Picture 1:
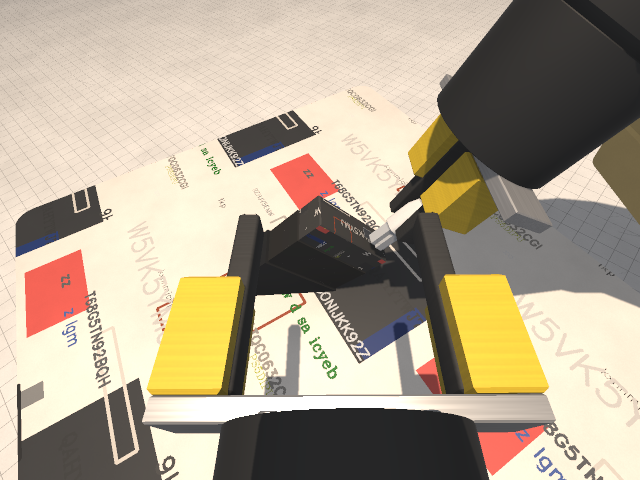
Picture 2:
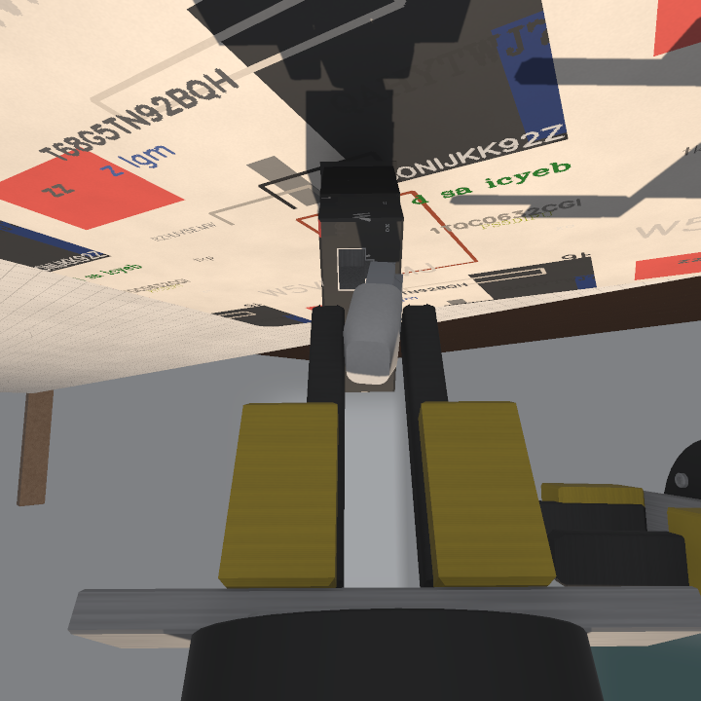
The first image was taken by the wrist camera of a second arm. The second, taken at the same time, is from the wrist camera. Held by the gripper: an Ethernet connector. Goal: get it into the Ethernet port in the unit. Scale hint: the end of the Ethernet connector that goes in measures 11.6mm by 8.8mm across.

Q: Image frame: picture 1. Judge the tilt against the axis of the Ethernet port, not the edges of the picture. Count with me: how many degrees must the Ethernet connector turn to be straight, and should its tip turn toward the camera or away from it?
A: 4.9 degrees, away from the camera.
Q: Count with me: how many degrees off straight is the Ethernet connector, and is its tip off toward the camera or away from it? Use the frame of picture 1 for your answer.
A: 4.9 degrees, toward the camera.
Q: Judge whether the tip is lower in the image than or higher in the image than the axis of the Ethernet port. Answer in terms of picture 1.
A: lower
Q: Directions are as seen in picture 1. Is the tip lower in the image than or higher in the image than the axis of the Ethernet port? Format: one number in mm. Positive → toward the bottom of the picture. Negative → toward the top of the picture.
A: 5.6
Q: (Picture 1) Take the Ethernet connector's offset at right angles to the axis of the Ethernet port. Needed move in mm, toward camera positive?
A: -6.4 mm
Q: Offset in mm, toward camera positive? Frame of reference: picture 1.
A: 6.4 mm
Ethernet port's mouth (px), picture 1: (370, 235)
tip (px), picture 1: (375, 242)
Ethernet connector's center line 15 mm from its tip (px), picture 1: (394, 229)
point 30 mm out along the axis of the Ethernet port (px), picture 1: (409, 213)
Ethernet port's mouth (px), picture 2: (351, 269)
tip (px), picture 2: (382, 281)
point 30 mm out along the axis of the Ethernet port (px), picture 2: (351, 328)
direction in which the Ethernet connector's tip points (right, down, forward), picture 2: [0.14, -0.57, 0.81]
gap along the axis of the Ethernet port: 4.3 mm
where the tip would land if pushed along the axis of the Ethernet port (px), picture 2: (381, 274)
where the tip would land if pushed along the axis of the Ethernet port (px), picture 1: (370, 245)
